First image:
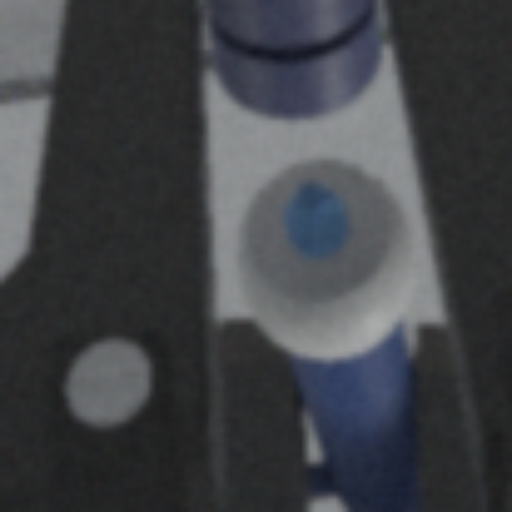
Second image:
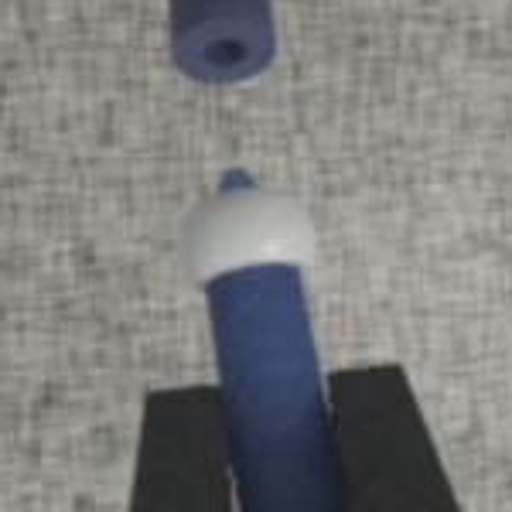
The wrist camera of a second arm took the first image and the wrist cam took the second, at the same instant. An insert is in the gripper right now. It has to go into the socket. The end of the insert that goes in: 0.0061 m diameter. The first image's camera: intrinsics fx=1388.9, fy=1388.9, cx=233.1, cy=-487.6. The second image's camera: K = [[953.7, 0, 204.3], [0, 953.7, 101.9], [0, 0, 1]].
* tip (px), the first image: [310, 196]
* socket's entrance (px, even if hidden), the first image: [297, 52]
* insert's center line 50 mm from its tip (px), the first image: [376, 453]
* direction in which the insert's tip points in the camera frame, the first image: [-0.18, -0.84, -0.51]
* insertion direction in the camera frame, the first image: [-0.11, -0.91, -0.39]
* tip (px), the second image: [233, 171]
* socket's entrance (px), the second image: [224, 53]
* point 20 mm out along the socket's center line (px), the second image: [238, 172]
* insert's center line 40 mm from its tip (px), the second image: [290, 494]
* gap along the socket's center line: 19.1 mm
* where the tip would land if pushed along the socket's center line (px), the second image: [220, 58]
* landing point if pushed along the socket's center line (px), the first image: [291, 43]
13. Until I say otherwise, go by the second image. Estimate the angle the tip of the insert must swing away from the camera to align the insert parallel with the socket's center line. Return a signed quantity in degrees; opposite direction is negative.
+8.4
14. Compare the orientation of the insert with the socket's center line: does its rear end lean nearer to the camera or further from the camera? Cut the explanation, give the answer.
further
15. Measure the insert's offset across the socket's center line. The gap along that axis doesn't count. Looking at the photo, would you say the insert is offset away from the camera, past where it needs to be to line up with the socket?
Yes
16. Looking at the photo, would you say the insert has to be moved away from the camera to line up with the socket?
No
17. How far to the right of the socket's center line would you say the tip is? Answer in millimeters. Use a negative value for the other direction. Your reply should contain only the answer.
-0.6
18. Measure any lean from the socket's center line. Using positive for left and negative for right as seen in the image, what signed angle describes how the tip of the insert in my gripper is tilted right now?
3.3°
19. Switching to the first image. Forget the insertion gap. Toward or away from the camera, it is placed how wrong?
Too far away from the camera
